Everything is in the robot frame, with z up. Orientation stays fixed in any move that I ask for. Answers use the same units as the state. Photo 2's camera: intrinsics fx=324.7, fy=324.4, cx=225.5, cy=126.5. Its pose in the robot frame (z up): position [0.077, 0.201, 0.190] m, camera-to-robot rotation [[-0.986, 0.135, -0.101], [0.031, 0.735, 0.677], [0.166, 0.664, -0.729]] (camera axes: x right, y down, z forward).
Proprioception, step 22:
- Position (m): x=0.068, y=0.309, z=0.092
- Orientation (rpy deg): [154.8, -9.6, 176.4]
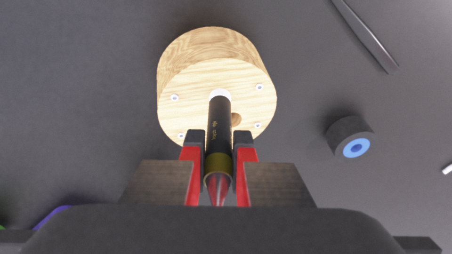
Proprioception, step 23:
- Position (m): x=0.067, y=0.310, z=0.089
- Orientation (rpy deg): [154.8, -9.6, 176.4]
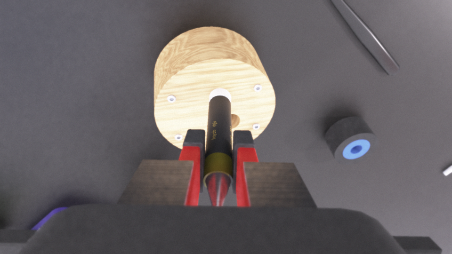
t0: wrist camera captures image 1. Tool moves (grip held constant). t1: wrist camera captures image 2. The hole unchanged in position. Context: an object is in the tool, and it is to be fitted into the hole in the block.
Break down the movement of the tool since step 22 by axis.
x=-0.001, y=0.001, z=-0.003

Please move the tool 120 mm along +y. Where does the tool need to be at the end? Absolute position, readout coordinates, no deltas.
x=0.067, y=0.430, z=0.089
